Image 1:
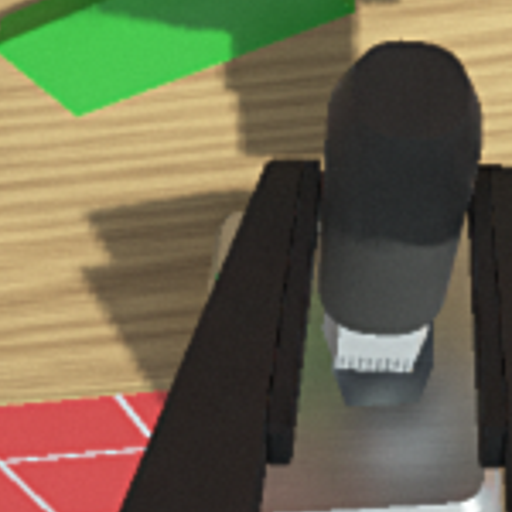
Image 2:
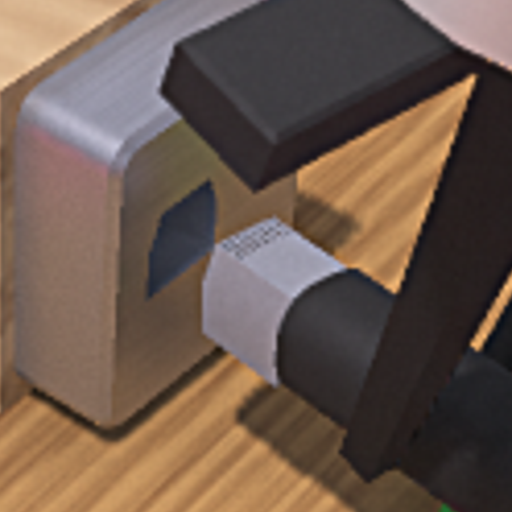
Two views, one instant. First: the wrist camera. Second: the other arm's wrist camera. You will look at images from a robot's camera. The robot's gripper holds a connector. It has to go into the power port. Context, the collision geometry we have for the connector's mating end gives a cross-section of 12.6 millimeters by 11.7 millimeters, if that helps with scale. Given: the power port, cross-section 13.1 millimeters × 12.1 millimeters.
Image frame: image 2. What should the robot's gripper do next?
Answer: Tilt the connector's back end 4.6° up in the image and 11.4° away from the camera, pivoting on its tip. Then push it straight in.
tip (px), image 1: (375, 323)
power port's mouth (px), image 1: (383, 358)
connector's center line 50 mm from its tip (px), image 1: (409, 98)
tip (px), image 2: (241, 270)
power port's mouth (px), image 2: (183, 236)
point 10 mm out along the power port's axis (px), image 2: (249, 273)
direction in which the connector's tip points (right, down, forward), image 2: [-0.65, -0.55, 0.53]
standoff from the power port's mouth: 9.0 mm
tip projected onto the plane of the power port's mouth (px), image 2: (182, 237)
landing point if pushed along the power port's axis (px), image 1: (384, 358)
